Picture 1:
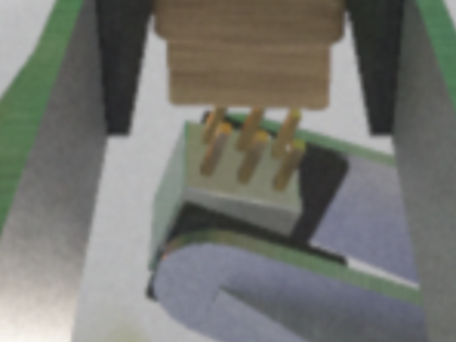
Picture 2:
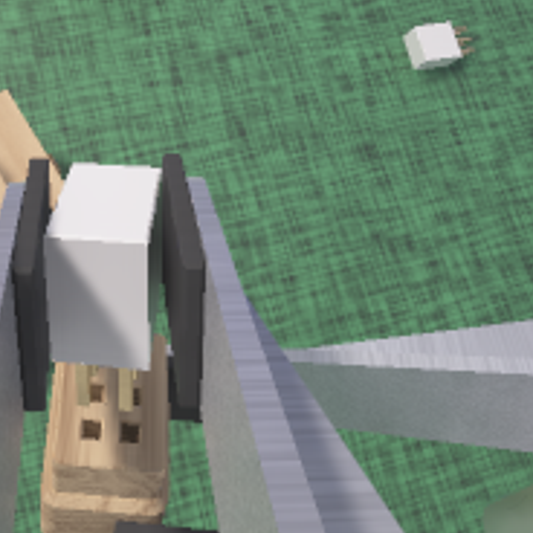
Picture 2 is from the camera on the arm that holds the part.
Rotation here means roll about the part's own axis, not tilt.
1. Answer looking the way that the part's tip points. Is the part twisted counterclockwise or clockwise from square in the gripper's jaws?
clockwise

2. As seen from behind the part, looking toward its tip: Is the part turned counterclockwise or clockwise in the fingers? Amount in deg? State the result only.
10° clockwise

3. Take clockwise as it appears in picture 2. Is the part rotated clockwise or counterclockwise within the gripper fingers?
clockwise
